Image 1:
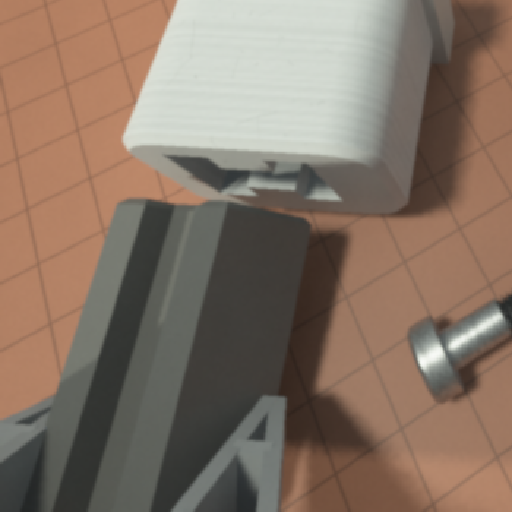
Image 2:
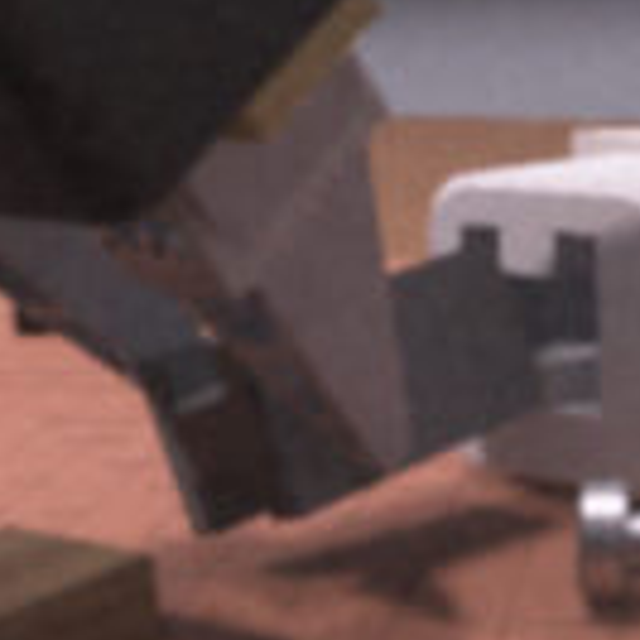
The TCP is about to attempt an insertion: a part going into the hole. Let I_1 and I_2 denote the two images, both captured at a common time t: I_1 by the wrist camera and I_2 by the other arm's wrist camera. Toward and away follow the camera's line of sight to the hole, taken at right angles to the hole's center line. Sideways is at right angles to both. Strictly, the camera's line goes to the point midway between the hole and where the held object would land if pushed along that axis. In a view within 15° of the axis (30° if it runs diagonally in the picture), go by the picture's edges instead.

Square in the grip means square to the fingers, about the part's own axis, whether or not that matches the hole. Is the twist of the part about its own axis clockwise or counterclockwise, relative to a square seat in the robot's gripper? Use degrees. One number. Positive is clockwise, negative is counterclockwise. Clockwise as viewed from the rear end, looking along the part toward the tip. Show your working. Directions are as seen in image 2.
Across its tip, its midline runs from (443, 262) to (493, 407)
Square in the fingers, that would run from (459, 260) to (477, 407)
So it's rolled about 17° counterclockwise
Answer: -17

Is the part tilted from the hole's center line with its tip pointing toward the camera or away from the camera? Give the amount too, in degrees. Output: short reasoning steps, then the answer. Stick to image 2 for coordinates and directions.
If it were straight, the part would be seen about 44° from end-on
It's seen about 47° from end-on
Its rear end leans 47 - 44 = 3° away from the camera, so its tip points toward the camera
Answer: 3° toward

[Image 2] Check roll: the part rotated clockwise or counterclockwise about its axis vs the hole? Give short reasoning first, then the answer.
Across its tip, its midline runs from (443, 262) to (493, 407)
Matched to the hole, that would run from (459, 260) to (477, 407)
So it's rolled about 17° counterclockwise
Answer: Counterclockwise

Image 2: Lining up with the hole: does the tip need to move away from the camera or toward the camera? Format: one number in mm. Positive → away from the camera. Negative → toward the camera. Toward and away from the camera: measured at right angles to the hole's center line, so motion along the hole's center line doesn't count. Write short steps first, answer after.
Image 2: tip at (468, 334), hole at (528, 317)
Image 1: tip at (221, 208), hole at (259, 179)
Let g be the gap along the axis, d the offset away from image 2's camera, and s the offset downward in image 2
s ≈ 0.4 mm
In image 2 it looks 9.0 mm out along the axis: 0.67 g + 0.74 d = 9.0
In image 1 it looks 6.3 mm out along the axis: 0.97 g + 0.14 d + 0.18 s = 6.3
Solving: g = 5.4 mm, d = 7.3 mm
Answer: -7.3

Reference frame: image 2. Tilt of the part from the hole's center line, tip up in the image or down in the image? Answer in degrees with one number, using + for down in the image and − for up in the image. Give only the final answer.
-6

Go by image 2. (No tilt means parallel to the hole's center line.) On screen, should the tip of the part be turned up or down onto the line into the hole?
down
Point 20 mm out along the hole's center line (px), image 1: (228, 291)
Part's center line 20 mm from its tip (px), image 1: (191, 323)
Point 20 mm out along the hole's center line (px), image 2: (431, 340)
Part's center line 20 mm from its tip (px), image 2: (369, 374)
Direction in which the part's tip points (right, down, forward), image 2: [0.65, -0.29, 0.70]
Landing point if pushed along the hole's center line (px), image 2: (493, 328)
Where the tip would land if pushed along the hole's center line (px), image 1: (229, 180)
